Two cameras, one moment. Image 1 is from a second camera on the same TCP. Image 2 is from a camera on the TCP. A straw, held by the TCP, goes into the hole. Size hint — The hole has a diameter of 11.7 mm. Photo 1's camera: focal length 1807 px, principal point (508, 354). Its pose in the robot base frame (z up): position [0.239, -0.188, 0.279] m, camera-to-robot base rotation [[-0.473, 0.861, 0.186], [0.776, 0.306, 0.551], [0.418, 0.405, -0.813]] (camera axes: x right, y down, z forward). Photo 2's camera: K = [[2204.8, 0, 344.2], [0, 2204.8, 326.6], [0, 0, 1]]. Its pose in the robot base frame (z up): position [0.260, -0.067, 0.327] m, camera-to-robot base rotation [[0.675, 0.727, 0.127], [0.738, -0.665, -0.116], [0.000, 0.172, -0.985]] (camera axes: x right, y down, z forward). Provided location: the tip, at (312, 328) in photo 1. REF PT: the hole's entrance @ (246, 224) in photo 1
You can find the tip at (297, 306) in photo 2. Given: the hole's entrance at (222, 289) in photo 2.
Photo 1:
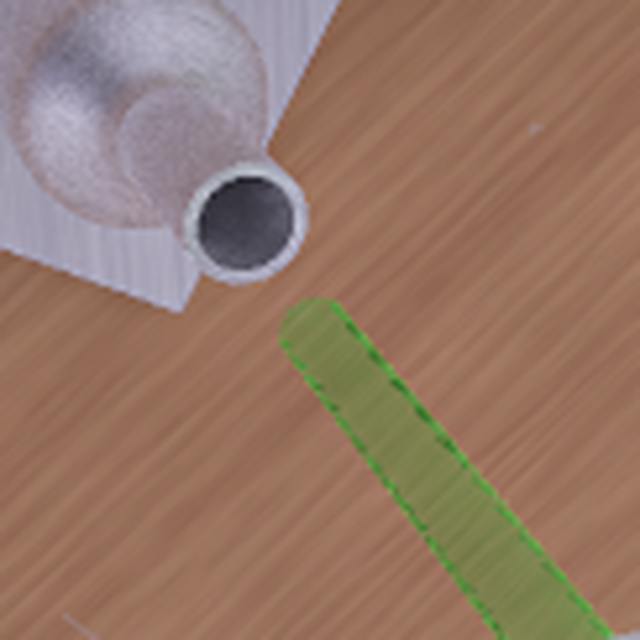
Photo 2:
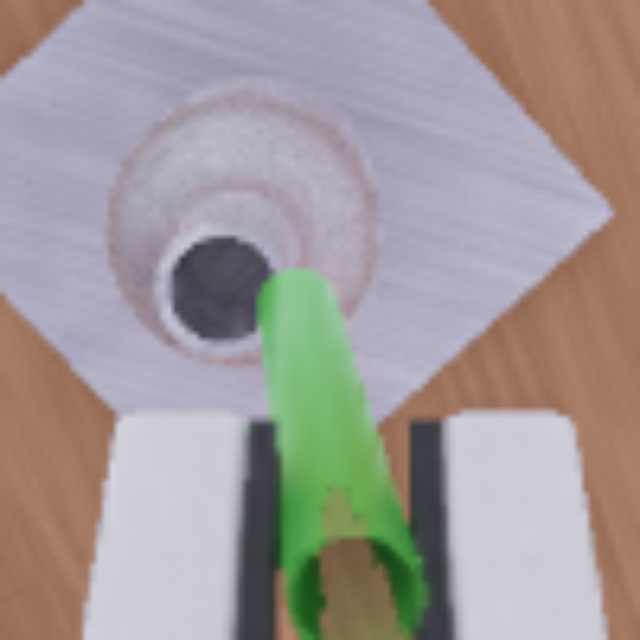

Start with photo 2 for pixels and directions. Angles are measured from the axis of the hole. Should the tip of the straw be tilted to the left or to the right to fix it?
The tip should be tilted to the right.
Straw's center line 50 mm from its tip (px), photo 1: (504, 572)
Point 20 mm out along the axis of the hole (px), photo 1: (303, 289)
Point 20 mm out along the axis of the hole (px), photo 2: (211, 321)
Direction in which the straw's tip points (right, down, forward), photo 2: [-0.05, -0.18, 0.98]
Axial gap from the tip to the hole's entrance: 14 mm
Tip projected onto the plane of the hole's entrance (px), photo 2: (300, 285)
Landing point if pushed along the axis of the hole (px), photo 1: (273, 282)

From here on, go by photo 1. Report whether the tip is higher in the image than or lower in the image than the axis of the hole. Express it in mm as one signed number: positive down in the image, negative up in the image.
8

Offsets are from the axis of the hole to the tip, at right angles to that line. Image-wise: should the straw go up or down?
Up
